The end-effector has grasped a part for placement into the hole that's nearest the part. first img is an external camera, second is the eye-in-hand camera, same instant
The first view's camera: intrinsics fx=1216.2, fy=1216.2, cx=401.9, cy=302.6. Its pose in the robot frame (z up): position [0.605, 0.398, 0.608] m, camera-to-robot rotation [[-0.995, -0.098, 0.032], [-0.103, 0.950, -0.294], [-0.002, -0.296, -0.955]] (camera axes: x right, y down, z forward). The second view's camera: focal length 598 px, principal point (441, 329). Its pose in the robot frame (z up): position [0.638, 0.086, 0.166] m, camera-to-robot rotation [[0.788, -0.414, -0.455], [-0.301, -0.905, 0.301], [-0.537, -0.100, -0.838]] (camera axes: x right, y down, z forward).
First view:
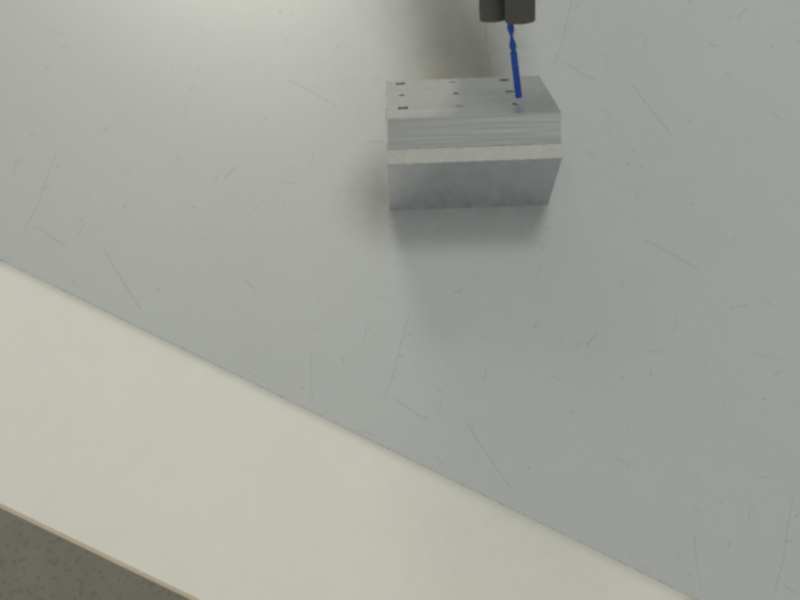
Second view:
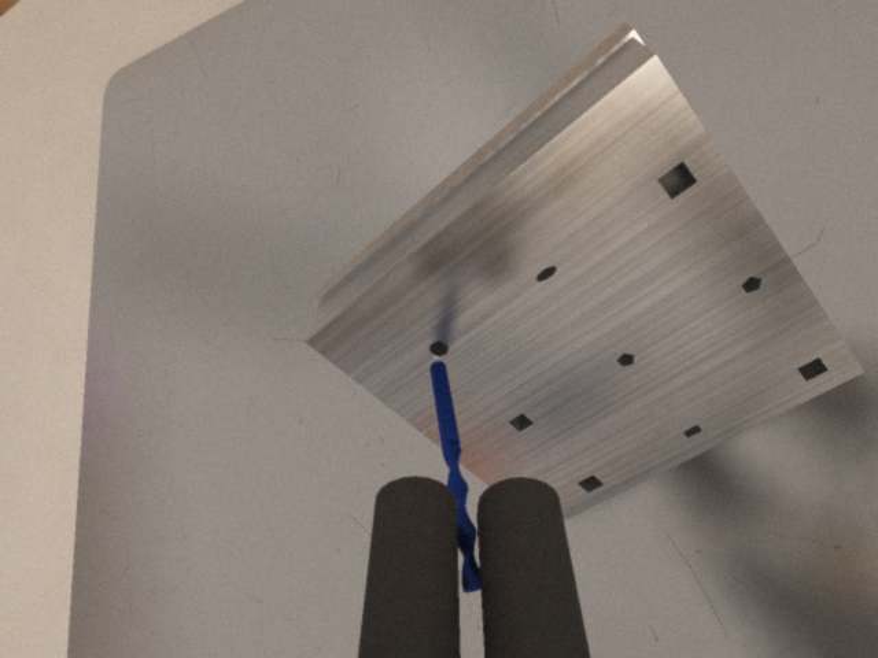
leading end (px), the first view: (518, 97)
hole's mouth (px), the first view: (515, 103)
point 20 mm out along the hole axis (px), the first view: (516, 63)
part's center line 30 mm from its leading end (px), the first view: (511, 37)
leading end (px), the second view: (437, 366)
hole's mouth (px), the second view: (439, 350)
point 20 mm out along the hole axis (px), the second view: (435, 416)
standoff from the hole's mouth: 2.7 mm
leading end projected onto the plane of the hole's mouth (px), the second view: (438, 358)
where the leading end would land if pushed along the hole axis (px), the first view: (518, 103)
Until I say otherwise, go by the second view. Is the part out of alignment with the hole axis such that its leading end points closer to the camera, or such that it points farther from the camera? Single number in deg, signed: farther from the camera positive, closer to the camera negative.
+2
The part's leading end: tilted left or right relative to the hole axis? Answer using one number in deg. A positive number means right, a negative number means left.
-8
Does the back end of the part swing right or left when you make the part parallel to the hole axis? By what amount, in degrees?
left, 8°
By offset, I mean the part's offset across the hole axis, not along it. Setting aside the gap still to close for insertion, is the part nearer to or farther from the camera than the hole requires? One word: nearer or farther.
farther
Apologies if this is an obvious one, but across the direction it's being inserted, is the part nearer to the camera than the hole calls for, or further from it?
further
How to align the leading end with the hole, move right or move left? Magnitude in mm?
right, 0.1 mm
